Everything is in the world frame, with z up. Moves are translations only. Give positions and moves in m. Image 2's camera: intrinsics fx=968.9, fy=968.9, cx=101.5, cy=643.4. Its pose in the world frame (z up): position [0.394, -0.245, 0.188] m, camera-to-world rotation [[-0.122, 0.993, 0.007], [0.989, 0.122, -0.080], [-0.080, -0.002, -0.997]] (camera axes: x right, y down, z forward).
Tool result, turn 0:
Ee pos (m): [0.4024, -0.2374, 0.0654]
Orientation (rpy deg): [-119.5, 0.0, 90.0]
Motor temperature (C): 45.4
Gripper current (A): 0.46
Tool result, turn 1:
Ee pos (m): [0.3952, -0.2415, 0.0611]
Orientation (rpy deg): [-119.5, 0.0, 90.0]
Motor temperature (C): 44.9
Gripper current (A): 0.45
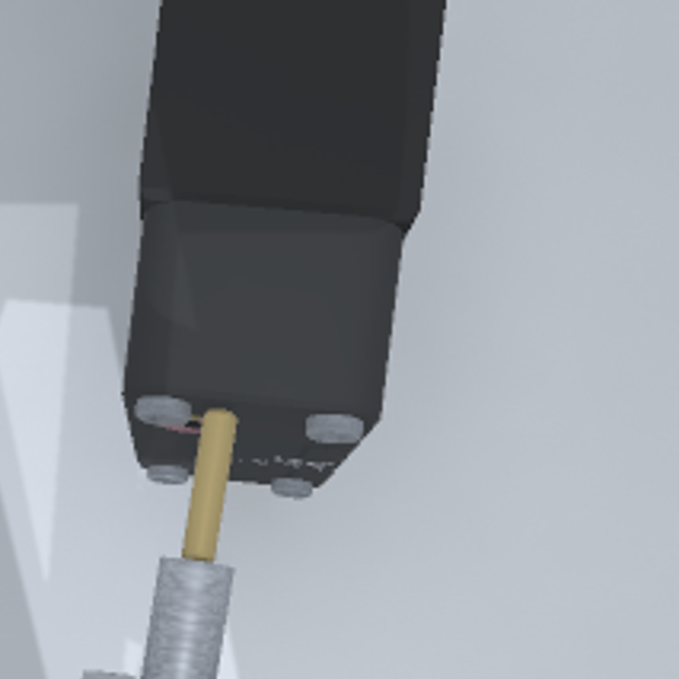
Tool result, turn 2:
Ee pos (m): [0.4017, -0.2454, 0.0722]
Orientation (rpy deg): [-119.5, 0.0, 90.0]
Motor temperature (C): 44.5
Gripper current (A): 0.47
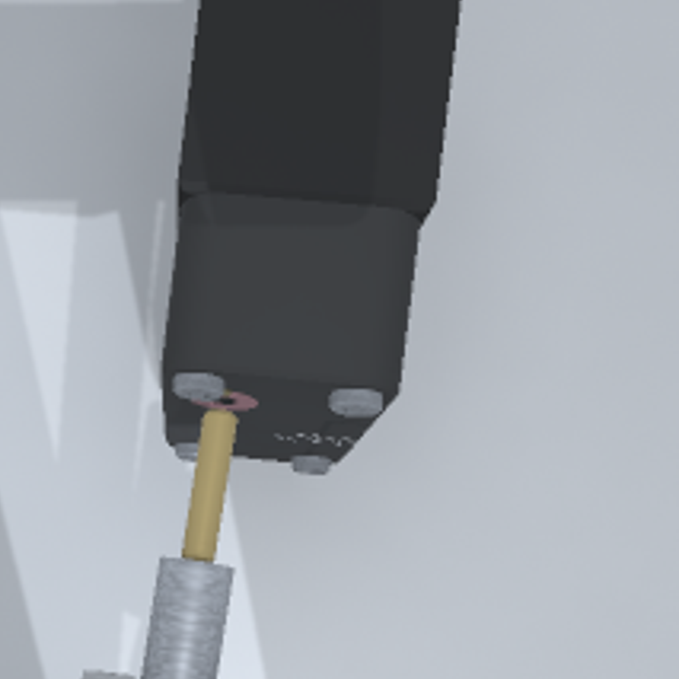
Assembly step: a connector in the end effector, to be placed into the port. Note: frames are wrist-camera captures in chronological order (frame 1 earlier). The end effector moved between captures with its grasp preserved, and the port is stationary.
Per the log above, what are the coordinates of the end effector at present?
[0.4017, -0.2454, 0.0722]
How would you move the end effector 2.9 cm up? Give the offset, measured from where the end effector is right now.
[0.0000, 0.0000, 0.0290]
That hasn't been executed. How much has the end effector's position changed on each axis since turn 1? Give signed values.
[0.0065, -0.0039, 0.0111]
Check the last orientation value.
[-119.5, 0.0, 90.0]
